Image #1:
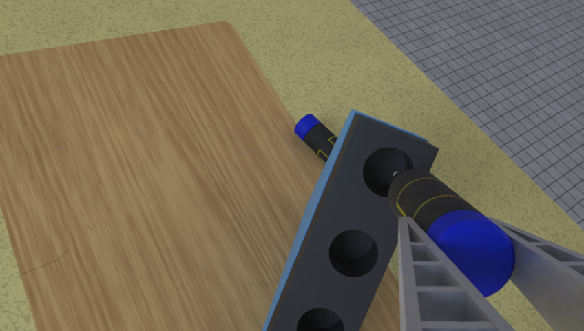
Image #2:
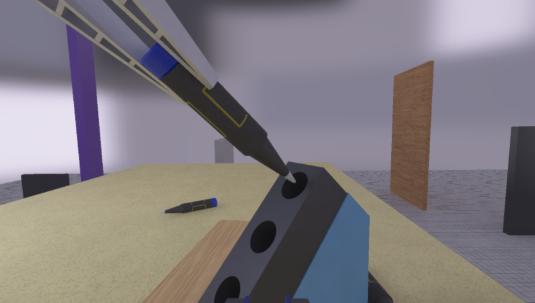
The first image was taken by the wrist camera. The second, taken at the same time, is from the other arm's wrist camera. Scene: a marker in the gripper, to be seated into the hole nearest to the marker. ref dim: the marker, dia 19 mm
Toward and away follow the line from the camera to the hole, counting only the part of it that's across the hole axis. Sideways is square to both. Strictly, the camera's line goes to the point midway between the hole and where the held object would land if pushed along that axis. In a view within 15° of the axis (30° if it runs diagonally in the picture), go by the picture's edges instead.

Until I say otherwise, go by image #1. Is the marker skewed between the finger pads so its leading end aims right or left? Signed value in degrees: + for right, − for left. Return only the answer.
0
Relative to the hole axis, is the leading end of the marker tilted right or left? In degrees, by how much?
2° left
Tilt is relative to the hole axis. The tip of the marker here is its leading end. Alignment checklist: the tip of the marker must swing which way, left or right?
right
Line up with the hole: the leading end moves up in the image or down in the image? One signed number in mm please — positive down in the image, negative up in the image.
-0.1
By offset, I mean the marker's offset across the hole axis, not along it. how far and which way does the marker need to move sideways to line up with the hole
2.9 mm left
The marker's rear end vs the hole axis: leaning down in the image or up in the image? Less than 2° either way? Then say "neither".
neither
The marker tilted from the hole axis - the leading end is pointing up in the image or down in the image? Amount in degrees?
1° up
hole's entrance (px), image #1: [388, 172]
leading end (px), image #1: [396, 173]
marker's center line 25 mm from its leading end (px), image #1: [406, 185]
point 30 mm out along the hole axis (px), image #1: [396, 184]
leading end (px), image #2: [294, 182]
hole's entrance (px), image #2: [294, 185]
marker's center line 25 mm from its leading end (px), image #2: [272, 160]
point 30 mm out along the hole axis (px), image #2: [266, 159]
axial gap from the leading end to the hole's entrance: 3.3 mm
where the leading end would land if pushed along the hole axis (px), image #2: [297, 184]
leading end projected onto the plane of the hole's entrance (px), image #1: [395, 172]
